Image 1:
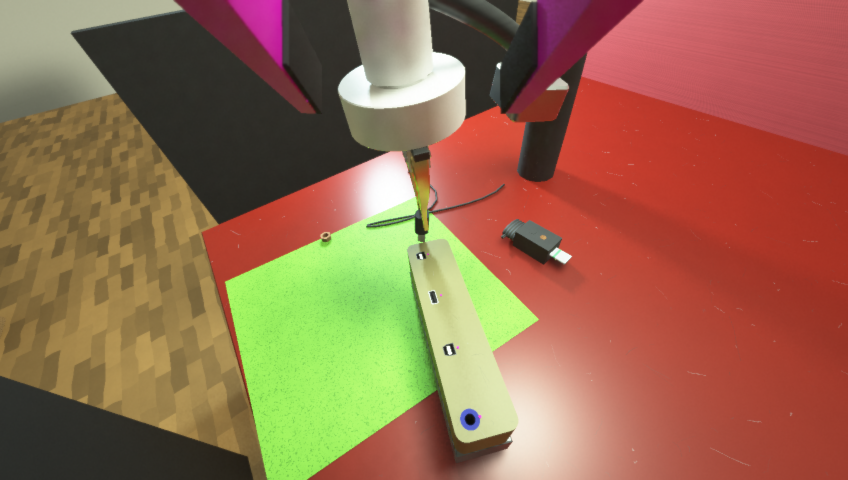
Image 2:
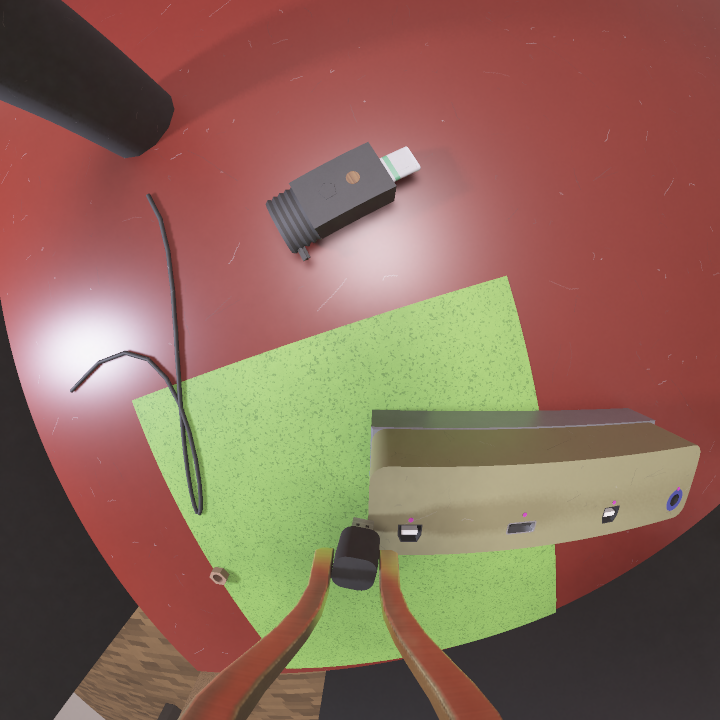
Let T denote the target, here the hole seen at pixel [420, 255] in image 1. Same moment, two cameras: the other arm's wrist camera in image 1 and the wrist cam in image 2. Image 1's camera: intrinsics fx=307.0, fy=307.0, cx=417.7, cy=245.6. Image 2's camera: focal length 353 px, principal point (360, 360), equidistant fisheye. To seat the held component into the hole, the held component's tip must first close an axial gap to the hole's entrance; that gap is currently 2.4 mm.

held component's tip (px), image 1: (421, 239)
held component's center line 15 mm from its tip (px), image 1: (421, 227)
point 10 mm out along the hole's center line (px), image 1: (420, 248)
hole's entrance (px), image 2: (409, 533)
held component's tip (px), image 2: (362, 526)
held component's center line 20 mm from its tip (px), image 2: (357, 553)
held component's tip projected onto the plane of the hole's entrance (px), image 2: (362, 523)
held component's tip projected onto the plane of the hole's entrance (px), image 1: (421, 240)
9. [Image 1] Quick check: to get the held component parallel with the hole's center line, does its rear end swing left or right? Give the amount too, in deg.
5.9° left
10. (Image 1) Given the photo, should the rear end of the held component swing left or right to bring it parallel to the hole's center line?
left
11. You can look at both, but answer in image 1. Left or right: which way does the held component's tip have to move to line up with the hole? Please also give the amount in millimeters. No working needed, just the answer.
1.8 mm left
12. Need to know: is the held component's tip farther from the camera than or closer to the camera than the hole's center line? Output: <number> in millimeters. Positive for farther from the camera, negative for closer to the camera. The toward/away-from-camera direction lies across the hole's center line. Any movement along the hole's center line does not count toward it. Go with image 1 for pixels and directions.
+19.4
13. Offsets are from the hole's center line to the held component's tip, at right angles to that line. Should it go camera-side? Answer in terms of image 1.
Yes.
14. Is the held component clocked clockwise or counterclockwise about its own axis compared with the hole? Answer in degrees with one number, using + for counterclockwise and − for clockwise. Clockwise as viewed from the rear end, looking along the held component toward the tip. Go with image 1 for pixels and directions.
-9.3
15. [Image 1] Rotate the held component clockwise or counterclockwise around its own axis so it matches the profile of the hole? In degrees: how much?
9.3° counterclockwise
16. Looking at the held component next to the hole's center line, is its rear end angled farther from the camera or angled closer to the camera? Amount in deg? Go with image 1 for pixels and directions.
2.9° farther
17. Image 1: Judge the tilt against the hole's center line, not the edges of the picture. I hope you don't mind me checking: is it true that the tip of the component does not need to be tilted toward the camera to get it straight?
Yes
